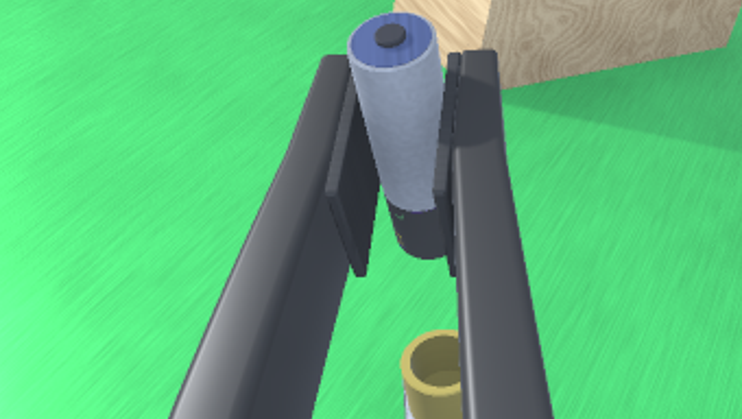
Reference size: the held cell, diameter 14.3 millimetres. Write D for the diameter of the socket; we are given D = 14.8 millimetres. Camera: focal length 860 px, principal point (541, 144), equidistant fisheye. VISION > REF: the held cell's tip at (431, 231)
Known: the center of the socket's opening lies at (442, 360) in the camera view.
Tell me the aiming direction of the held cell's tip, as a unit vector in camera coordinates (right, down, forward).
[0.03, 0.67, 0.74]
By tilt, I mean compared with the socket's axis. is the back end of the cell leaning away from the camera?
no
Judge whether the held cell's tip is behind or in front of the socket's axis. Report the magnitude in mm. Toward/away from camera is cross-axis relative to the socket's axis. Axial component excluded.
behind, 3.5 mm
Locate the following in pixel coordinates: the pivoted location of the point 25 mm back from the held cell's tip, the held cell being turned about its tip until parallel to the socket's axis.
(419, 130)
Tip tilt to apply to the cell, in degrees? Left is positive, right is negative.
+3°
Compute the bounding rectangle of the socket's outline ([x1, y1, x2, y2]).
[410, 335, 475, 387]
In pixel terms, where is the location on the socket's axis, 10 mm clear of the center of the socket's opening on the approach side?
(438, 332)
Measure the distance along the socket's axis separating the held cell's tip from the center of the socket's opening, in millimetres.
37.4 mm
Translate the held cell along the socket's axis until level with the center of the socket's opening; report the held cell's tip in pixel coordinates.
(447, 347)
